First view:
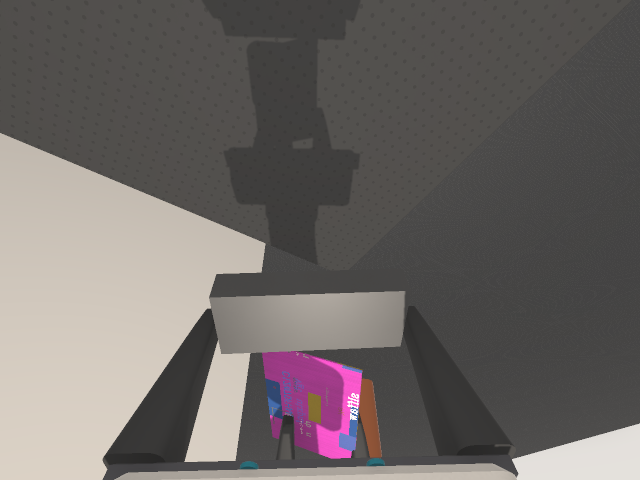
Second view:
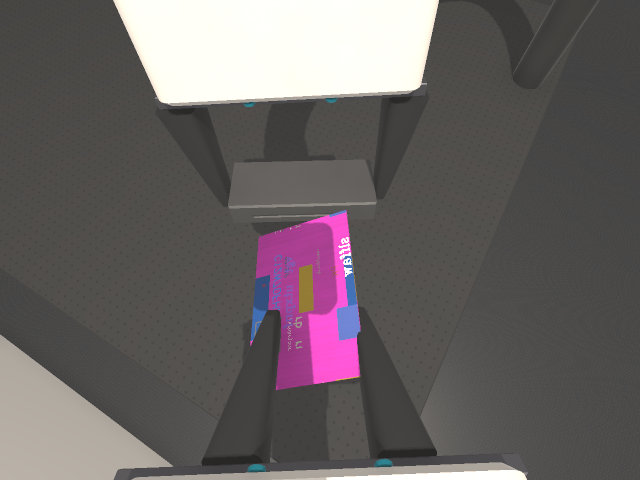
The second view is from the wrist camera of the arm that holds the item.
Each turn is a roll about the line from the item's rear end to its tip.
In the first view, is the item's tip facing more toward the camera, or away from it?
Toward
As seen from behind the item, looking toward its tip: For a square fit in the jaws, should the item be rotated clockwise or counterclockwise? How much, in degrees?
Clockwise, 23°
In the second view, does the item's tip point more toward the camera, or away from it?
Away
